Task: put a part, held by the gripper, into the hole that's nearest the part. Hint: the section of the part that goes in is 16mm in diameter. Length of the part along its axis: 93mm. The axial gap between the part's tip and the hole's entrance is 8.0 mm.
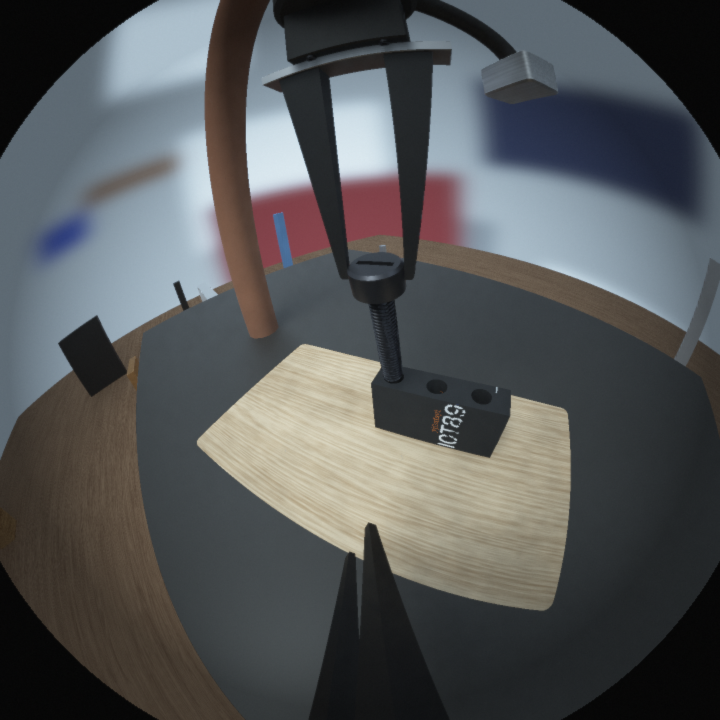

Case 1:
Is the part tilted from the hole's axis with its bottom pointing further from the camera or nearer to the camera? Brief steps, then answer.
Bottom at x=392, y=374
50 mm back along its center line: x=385, y=324
If it were straight, that would be at x=390, y=315
The difference has a component of 7.4 px nearer to the camera
At about 0.74 px/mm, that's 7.4 / 0.74 = 10.0 mm
Its upper end leans asin(10.0 / 50) = 12° that way, so its bottom points further from the camera
Answer: Further
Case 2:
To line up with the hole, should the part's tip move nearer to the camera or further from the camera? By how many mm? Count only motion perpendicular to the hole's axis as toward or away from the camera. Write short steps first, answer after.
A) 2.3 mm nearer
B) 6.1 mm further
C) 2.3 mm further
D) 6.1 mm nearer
Bottom at x=392, y=374, hole at x=393, y=376
Gap along the axis ≈ 8.0 mm
Pushed straight in, it lands at x=392, y=381
Its miss has a component of 5.1 px nearer to the camera
Scale that way ≈ 0.83 px/mm
Offset = 5.1 / 0.83 = 6.1 mm
Answer: B
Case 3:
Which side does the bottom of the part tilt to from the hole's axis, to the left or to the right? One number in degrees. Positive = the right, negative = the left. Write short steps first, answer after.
Bottom at x=392, y=374
50 mm back along its center line: x=385, y=324
If it were straight, that would be at x=390, y=315
The difference has a component of 5.7 px to the left
At about 1.56 px/mm, that's 5.7 / 1.56 = 3.7 mm
Its upper end leans asin(3.7 / 50) = 4° that way, so its bottom points to the right
Answer: 4
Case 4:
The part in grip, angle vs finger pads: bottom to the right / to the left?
Right
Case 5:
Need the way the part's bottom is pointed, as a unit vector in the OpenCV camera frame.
[0.19, 0.66, 0.73]
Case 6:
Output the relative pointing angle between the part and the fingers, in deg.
12 degrees
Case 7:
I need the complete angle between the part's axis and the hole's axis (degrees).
12 degrees
